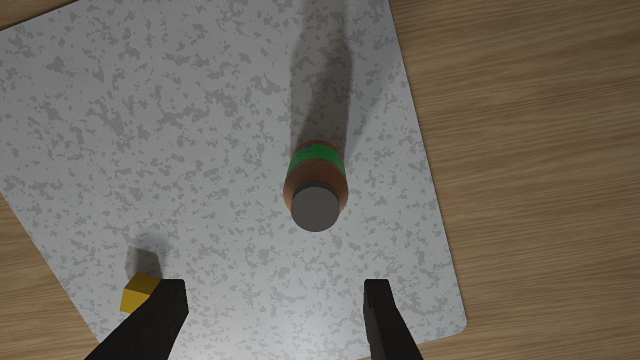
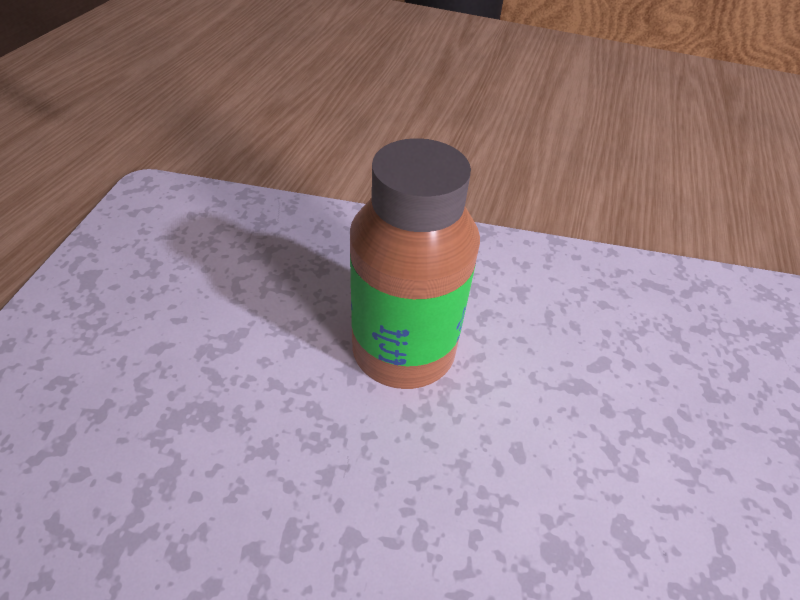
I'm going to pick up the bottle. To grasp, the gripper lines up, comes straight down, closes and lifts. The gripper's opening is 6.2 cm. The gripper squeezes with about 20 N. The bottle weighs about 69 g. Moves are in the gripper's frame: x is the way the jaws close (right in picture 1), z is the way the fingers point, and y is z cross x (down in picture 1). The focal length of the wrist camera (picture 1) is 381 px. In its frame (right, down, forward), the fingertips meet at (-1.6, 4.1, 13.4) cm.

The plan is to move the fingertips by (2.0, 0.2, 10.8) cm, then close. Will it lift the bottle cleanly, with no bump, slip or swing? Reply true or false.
true

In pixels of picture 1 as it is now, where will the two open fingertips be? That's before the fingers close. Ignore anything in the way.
(277, 191) and (377, 190)

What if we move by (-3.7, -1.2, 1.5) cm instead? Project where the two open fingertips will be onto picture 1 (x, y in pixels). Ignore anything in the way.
(98, 246) and (262, 246)

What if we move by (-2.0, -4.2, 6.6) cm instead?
(180, 136) and (309, 136)

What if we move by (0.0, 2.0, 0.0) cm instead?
(193, 340) and (361, 341)
